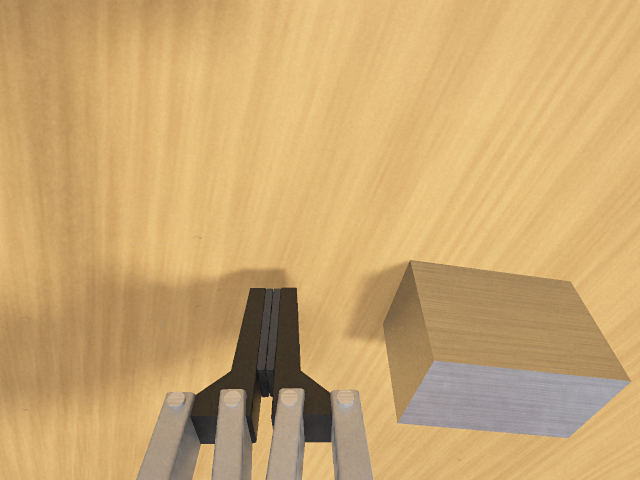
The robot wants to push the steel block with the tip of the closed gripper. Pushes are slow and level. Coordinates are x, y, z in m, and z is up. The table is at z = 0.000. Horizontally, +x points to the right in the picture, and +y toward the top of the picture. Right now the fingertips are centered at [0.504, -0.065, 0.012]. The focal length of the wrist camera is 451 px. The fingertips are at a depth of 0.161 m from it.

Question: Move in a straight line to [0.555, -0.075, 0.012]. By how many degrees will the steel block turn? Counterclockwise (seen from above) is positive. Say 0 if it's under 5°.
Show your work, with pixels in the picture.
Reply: The push goes from [274, 303] to [411, 319].
In the picture, it goes mostly right.
The center of mass is at [488, 348]. Projected to the push's height, it's at [481, 327].
The push's line passes through the center of mass.
Pushing right, through the center of mass, slides it with almost no turn.
Answer: 0
